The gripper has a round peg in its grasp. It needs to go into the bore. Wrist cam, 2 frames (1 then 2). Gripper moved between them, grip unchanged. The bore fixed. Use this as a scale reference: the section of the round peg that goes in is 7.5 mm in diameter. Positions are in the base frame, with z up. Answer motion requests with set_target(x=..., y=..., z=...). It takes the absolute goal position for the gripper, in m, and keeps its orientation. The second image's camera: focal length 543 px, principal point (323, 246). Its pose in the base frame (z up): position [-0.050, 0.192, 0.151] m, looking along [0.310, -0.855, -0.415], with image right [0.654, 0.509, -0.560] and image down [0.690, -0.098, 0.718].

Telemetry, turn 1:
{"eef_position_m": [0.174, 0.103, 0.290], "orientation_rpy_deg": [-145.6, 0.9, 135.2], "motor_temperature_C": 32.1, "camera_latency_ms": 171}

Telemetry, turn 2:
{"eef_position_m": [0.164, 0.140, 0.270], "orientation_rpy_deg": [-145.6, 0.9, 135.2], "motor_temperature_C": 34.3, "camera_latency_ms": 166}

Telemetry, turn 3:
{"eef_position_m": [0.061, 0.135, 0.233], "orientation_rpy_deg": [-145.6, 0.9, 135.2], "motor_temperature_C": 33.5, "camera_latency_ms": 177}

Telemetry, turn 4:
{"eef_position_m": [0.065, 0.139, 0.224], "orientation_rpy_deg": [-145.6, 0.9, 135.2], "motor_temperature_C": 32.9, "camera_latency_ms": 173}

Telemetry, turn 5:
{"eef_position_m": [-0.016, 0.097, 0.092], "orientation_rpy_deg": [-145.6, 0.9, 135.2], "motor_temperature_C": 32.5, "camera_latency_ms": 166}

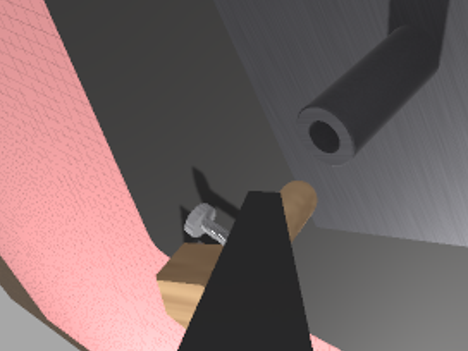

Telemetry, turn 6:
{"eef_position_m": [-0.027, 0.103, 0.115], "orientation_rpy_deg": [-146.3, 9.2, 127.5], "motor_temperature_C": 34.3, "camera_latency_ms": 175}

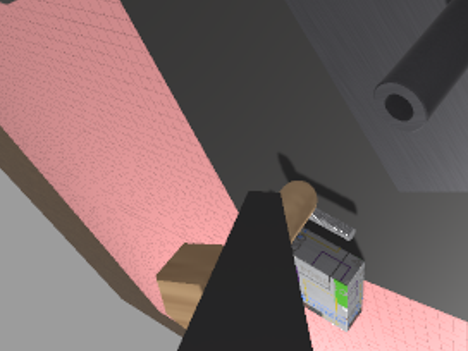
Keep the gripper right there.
set_target(x=-0.027, y=0.103, z=0.115)
